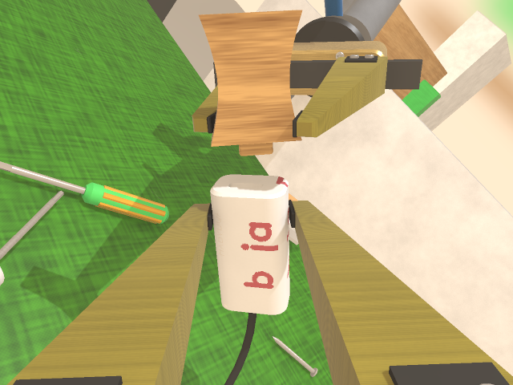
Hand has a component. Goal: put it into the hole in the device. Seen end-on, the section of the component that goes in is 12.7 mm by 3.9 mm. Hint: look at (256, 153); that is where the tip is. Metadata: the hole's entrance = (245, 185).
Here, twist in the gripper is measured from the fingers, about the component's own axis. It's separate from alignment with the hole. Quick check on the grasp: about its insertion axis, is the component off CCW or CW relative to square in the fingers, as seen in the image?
CCW
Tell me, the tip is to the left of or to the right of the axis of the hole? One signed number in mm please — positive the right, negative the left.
5
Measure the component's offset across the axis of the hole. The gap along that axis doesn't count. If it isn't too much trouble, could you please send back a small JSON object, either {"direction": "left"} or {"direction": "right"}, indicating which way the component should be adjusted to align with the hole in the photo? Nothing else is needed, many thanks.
{"direction": "left"}
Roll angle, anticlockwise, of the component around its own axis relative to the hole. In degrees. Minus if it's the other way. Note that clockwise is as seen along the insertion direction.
16
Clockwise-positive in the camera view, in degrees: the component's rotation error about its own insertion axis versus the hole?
-16°
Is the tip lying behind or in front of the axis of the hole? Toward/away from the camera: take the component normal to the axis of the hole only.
Behind
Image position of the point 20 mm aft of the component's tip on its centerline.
(253, 100)
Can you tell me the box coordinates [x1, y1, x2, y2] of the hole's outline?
[227, 182, 263, 188]
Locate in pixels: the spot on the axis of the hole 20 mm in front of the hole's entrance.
(242, 134)
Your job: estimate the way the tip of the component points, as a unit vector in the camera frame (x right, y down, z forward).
[0.04, 0.91, 0.42]
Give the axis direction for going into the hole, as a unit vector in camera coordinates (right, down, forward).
[0.04, 0.91, 0.42]
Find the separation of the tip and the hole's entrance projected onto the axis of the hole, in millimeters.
12
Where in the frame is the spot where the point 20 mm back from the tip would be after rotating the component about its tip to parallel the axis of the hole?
(253, 100)
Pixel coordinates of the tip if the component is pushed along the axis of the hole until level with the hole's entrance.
(257, 182)
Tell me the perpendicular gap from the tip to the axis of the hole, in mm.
5
